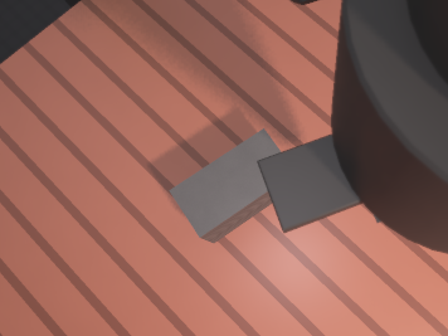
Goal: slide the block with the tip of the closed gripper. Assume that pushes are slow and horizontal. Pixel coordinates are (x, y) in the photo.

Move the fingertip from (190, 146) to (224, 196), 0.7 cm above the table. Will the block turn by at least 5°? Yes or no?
Yes
